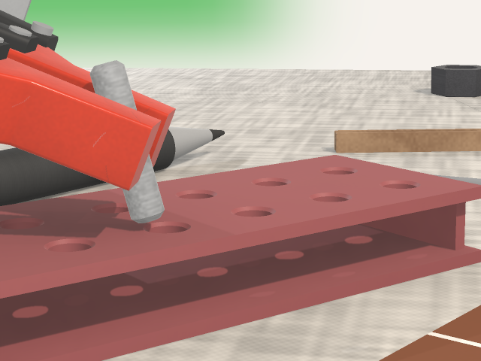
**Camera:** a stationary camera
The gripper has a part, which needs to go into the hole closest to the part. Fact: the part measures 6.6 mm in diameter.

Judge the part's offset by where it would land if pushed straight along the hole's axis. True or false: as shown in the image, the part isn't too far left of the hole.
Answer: False

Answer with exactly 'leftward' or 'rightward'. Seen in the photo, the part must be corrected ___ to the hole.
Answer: rightward

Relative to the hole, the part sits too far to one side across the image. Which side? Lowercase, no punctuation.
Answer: left

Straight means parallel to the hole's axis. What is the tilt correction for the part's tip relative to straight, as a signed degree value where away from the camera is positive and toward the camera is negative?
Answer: +4°

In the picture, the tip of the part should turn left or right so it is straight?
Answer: left

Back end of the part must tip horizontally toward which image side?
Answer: Right
